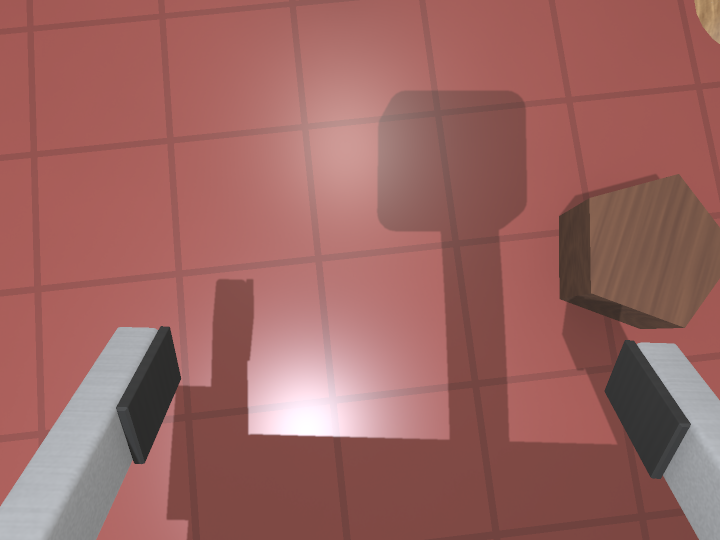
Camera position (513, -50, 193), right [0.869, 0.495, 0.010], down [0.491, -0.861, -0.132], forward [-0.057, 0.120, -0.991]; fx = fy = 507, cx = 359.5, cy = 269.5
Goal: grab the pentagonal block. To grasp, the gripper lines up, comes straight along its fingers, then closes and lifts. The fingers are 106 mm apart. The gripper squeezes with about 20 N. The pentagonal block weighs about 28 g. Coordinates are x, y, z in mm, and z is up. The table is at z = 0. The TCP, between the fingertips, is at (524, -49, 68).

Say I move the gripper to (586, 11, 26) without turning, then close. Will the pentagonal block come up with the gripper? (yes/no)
no

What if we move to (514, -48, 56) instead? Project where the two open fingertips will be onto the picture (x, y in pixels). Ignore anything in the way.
(162, 329) and (557, 340)
